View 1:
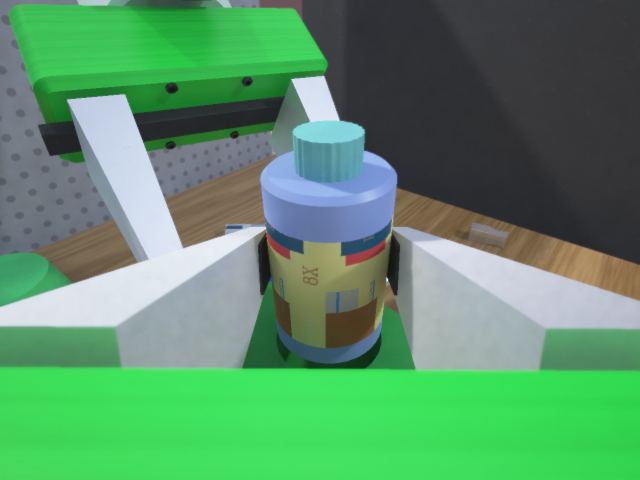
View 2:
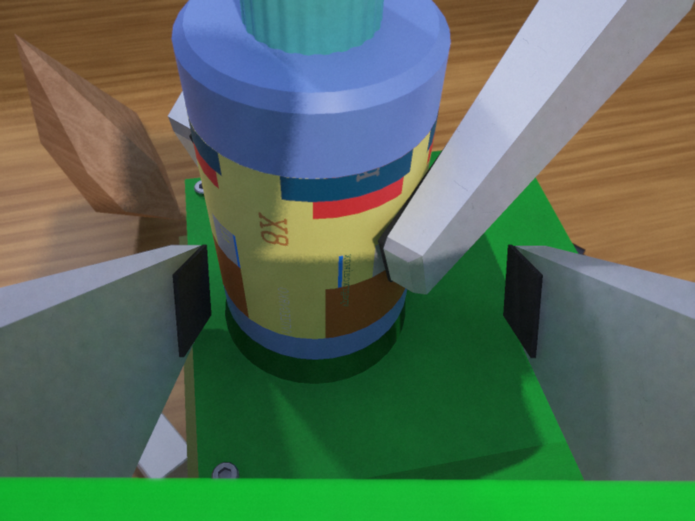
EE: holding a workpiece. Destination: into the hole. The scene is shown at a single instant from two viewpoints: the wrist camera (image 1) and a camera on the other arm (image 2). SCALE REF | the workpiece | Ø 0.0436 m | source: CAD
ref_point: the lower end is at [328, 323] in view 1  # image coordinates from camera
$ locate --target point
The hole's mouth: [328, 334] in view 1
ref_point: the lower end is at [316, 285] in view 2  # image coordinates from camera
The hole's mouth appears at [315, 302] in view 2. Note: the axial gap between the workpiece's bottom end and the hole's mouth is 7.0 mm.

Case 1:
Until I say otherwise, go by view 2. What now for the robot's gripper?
It's lined up and straight, so slide it straight in.
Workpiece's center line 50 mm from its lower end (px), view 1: [328, 222]
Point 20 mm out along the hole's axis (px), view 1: [328, 299]
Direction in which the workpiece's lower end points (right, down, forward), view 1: [0.01, 0.83, 0.55]
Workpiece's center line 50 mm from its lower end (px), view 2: [313, 119]
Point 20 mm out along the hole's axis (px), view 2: [314, 251]
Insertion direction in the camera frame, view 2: [-0.03, 0.63, 0.78]
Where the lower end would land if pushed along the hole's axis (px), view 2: [316, 301]
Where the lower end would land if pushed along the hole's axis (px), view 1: [328, 335]
